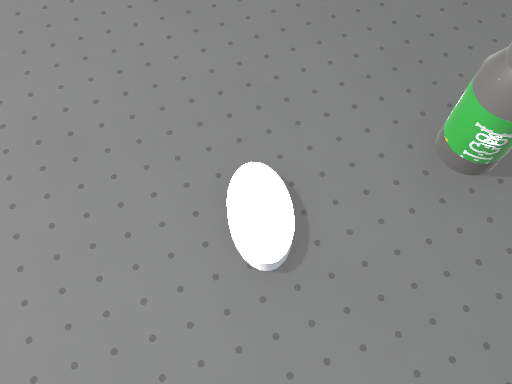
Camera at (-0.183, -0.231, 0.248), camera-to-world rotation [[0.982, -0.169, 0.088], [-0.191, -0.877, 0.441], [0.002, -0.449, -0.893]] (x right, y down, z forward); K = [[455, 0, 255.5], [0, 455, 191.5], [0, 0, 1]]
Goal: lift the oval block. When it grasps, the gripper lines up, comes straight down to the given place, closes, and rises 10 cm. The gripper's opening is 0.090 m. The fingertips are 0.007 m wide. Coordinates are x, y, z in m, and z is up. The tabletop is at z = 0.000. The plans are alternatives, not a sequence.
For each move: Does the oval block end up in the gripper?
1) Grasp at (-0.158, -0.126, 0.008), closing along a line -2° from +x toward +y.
Yes.
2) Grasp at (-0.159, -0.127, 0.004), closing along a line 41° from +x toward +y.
Yes.
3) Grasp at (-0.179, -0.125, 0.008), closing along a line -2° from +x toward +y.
Yes.
